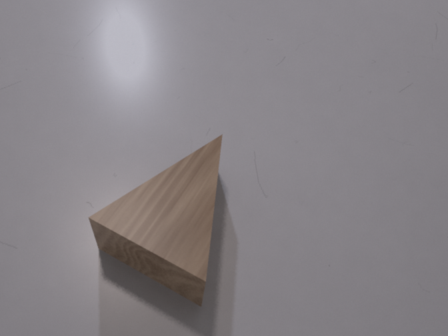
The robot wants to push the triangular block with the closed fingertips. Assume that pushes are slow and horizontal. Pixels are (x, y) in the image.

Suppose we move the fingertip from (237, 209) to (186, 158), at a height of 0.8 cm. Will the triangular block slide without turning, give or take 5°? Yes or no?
No
